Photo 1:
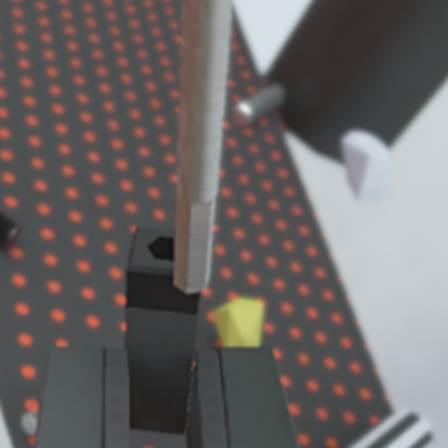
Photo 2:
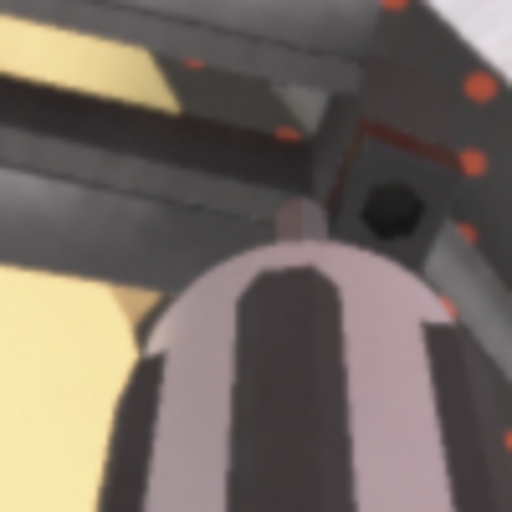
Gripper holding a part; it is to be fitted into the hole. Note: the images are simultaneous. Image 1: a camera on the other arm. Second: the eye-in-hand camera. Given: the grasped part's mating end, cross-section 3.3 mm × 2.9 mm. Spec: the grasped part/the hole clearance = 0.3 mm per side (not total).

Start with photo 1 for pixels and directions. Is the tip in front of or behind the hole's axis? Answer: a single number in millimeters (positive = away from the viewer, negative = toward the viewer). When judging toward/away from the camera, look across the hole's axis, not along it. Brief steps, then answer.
Photo 1: tip at (191, 283), hole at (167, 248)
Photo 2: tip at (301, 223), hole at (392, 211)
Let g be the gap along the axis, d the offset away from photo 1's camera, and s the offset to the right in photo 1
s ≈ 2.4 mm
In photo 1 it looks -3.0 mm out along the axis: 0.78 g + 0.62 d - 0.01 s = -3.0
In photo 2 it looks -5.5 mm across the axis (right is positive): 0.86 d - 0.51 s = -5.5
Solving: g = 0.1 mm, d = -5.0 mm
Answer: -5.0

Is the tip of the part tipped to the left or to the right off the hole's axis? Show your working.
Tip at (191, 283)
20 mm back along its center line: (203, 75)
If it were straight, that would be at (212, 72)
The difference has a component of 8.3 px to the left
At about 13.91 px/mm, that's 8.3 / 13.91 = 0.6 mm
Its tail end leans asin(0.6 / 20) = 2° that way, so its tip points to the right
Answer: Right

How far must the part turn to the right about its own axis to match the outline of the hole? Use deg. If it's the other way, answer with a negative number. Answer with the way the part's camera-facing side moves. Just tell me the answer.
-21
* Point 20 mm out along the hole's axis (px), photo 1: (181, 41)
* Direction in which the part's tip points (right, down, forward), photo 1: [0.03, 0.64, 0.76]
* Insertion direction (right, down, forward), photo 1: [0.00, 0.66, 0.75]
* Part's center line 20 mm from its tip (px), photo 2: (303, 322)
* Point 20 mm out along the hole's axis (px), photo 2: (412, 321)
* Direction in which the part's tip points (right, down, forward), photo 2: [0.06, -0.41, 0.91]
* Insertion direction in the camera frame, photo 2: [0.05, -0.44, 0.90]
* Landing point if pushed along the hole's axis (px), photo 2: (301, 222)
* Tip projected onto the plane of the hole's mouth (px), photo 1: (191, 284)
